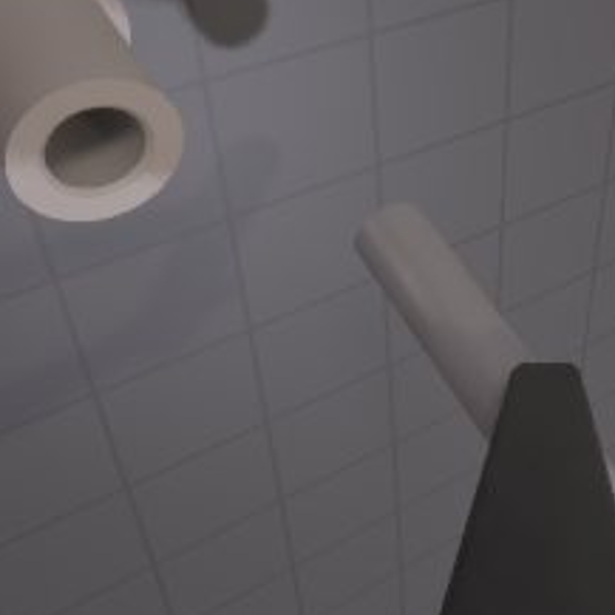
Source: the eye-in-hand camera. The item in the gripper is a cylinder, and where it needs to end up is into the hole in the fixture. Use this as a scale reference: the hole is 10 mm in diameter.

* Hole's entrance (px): (98, 152)
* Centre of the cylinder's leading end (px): (389, 230)
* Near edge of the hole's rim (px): (70, 120)
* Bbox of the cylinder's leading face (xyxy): [354, 202, 422, 258]
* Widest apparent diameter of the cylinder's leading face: 77 px
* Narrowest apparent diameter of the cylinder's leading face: 44 px
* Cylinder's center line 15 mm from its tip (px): (447, 312)
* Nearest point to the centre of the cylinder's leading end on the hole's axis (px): (113, 176)
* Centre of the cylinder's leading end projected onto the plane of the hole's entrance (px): (372, 210)

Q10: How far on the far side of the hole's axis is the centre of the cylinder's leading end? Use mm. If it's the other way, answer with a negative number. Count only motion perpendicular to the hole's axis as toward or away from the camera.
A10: 30.9

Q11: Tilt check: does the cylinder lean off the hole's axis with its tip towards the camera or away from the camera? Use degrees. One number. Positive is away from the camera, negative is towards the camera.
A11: -6

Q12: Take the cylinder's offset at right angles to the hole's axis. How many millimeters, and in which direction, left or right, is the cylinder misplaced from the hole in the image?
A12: 20.8 mm, right
